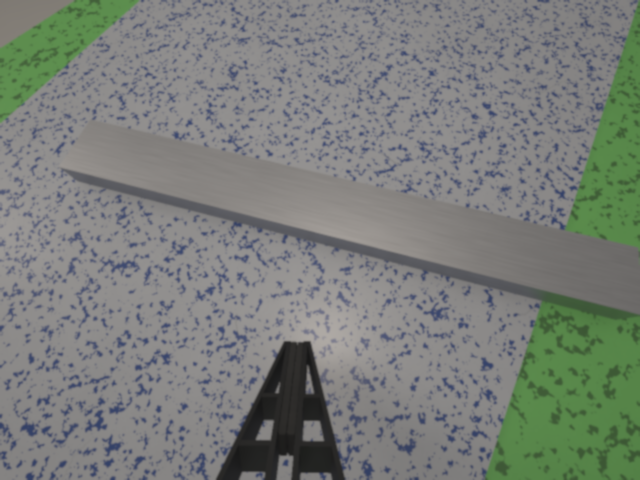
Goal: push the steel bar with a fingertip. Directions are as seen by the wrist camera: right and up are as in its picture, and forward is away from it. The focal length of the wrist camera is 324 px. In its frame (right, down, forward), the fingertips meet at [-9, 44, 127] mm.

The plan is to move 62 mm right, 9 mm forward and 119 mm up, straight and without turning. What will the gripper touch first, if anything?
Nothing

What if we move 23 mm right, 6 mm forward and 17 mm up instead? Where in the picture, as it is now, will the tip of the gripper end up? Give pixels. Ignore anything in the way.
[354, 304]
